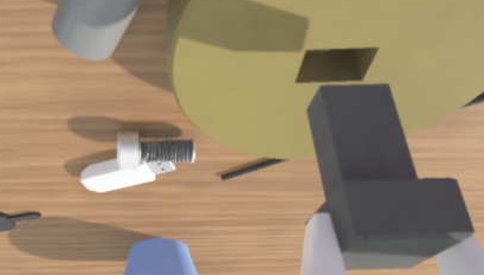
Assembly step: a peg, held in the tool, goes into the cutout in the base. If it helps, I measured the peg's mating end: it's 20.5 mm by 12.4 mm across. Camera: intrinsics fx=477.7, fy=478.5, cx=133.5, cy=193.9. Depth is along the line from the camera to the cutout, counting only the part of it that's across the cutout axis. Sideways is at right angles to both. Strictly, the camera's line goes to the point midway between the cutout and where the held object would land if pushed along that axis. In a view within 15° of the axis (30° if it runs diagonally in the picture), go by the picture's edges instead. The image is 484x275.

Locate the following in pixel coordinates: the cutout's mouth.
(335, 65)

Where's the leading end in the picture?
(345, 96)

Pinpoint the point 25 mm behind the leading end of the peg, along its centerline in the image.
(364, 168)

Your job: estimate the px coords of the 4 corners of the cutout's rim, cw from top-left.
(306, 49), (379, 47), (362, 80), (294, 83)

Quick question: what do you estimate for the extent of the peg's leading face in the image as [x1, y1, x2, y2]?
[305, 82, 388, 108]

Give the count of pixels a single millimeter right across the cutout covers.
3.3

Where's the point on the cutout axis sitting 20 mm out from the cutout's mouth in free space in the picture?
(349, 112)

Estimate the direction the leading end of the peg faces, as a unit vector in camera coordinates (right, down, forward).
[-0.03, -0.91, 0.42]

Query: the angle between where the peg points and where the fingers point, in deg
6 degrees

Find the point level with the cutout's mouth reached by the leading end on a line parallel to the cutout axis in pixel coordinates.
(334, 57)

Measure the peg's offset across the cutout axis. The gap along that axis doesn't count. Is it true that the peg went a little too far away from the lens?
No

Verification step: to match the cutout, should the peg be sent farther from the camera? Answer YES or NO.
YES

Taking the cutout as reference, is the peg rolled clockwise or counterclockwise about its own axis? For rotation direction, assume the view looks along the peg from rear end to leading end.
Clockwise

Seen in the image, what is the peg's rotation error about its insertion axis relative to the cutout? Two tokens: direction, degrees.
clockwise 3

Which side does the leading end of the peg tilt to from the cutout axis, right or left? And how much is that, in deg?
Right, 1 degree

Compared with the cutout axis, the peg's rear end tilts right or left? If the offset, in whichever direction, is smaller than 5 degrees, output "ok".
ok

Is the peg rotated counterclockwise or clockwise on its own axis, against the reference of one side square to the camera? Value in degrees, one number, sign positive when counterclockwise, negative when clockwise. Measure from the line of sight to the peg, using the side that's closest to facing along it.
-29

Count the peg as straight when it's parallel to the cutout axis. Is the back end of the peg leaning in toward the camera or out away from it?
away
